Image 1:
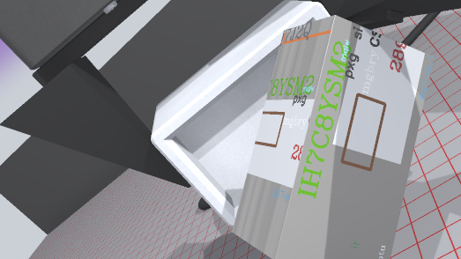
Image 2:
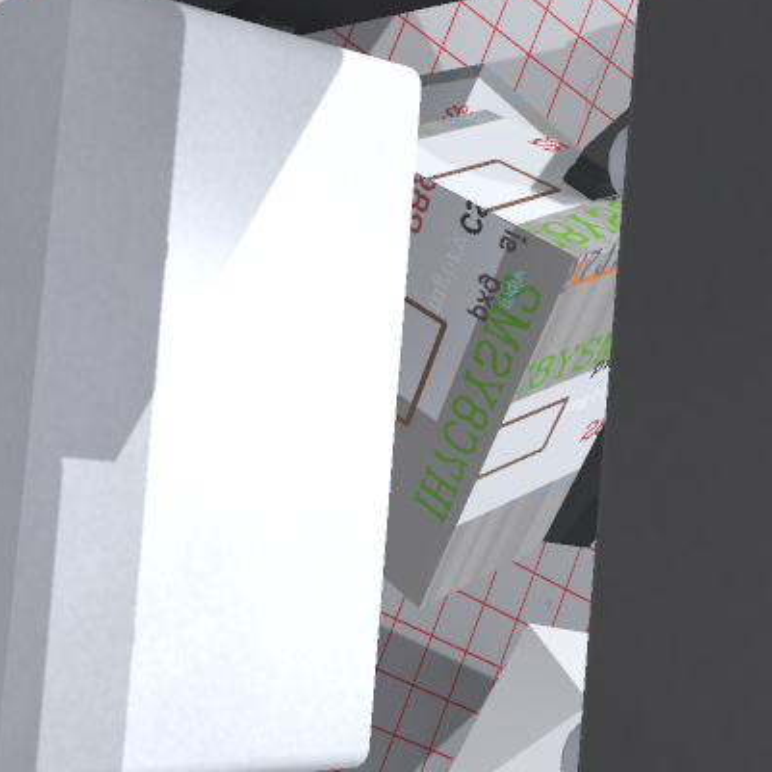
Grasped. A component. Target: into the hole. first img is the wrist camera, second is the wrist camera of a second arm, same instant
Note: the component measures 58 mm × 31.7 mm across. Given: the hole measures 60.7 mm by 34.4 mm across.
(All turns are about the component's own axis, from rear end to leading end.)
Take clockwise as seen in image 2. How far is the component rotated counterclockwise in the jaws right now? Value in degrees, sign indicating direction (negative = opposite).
9
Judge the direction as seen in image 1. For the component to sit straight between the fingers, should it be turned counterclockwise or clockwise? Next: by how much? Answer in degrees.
9 degrees counterclockwise
